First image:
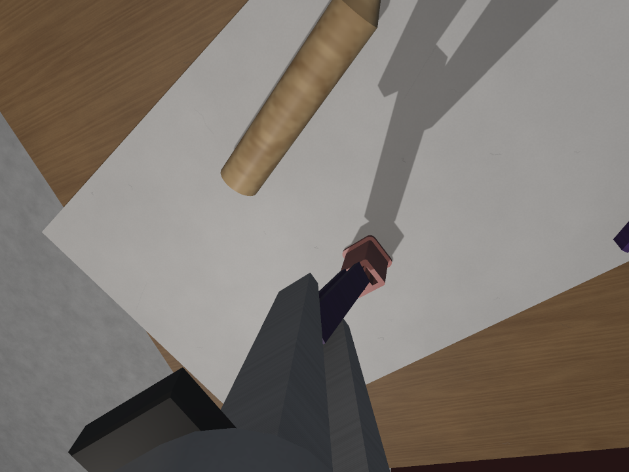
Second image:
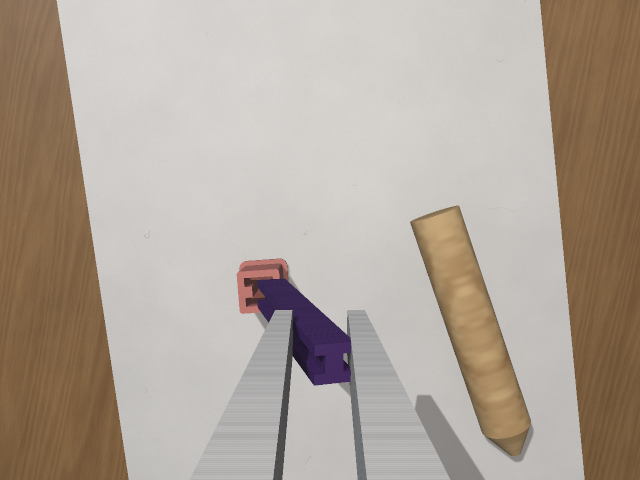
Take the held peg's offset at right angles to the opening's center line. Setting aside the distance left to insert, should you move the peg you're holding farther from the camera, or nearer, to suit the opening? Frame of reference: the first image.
Farther

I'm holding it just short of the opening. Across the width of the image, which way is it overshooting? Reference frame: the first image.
To the left.

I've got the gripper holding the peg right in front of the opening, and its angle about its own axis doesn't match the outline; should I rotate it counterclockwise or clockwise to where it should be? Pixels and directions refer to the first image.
Rotate it 4° counterclockwise.

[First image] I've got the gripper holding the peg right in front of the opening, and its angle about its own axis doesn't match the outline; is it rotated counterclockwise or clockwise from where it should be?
It's rotated 4° clockwise from where it should be.

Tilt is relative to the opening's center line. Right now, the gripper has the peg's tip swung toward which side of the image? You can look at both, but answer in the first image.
Right

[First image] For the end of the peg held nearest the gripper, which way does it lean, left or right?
left

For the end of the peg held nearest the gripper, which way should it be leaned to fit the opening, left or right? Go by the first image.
right

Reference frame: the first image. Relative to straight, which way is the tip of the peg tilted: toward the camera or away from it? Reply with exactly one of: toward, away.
away

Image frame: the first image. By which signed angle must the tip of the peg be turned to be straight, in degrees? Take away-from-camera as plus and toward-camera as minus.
-16°

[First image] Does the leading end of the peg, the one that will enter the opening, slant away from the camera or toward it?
away
